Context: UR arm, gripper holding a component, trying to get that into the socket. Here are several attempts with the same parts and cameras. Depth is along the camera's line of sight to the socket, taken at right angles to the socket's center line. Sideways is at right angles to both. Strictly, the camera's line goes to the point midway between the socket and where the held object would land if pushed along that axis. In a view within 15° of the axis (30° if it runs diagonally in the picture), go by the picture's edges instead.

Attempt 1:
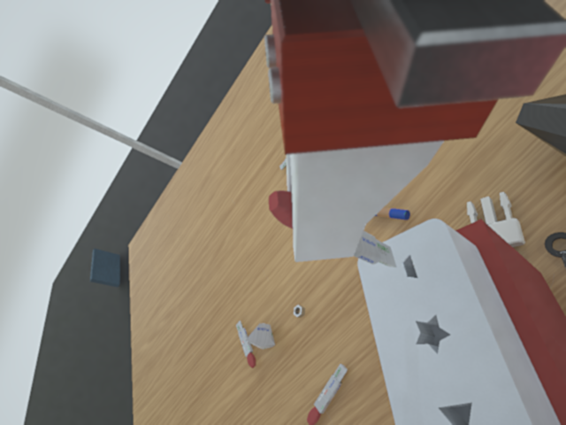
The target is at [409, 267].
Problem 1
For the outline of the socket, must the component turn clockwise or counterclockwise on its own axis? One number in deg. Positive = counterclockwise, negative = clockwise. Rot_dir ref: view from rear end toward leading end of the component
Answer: 0
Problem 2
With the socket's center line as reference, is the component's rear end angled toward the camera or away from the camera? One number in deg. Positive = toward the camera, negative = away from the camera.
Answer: 0
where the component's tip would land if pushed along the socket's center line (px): [409, 267]

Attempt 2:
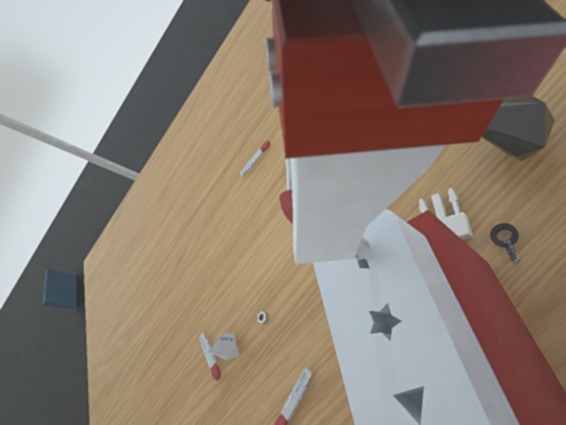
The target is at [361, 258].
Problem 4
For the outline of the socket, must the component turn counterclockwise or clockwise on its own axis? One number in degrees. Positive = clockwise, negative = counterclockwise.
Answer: -4
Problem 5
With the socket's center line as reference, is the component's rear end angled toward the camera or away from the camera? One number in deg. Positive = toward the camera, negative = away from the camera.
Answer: 8
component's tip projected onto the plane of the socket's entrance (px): [370, 253]

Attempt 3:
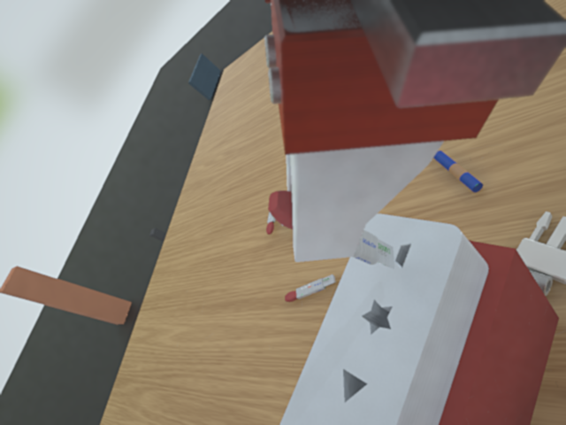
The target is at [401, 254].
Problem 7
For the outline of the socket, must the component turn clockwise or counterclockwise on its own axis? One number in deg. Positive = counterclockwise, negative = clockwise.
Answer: -23
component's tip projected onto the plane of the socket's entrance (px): [398, 264]

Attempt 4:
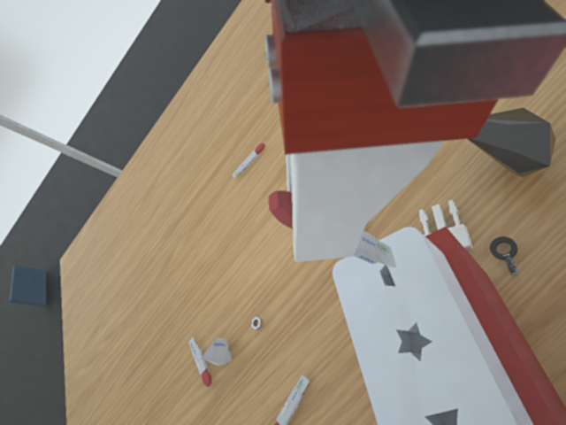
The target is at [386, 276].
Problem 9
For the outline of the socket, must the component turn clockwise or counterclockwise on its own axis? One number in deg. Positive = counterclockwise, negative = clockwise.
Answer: 5
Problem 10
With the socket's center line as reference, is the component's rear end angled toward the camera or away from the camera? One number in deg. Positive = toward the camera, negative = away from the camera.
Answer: -7
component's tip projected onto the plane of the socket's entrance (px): [400, 265]

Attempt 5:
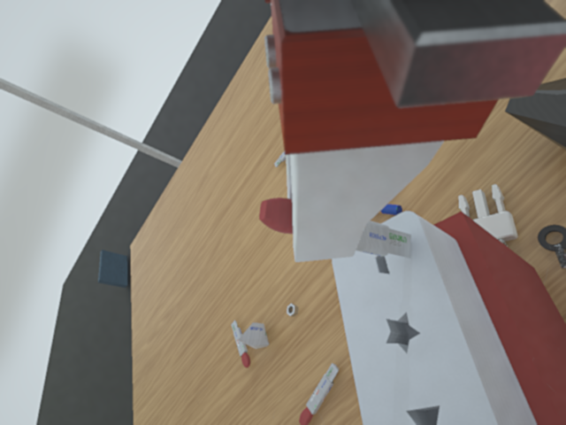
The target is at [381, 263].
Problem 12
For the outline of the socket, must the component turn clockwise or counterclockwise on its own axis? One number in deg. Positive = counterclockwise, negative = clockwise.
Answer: 23
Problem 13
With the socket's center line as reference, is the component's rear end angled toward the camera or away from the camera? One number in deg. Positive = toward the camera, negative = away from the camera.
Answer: -6
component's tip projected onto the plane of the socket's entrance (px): [408, 247]

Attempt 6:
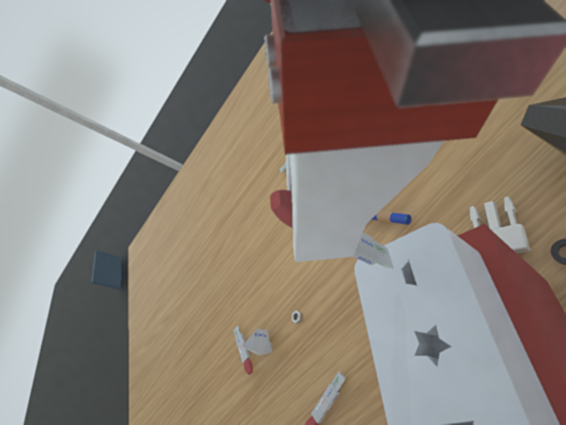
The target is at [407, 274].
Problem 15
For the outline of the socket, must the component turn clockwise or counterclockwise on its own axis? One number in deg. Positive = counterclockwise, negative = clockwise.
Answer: 0
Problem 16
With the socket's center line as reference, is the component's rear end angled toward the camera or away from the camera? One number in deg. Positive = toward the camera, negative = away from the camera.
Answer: 2
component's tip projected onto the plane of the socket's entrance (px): [398, 265]
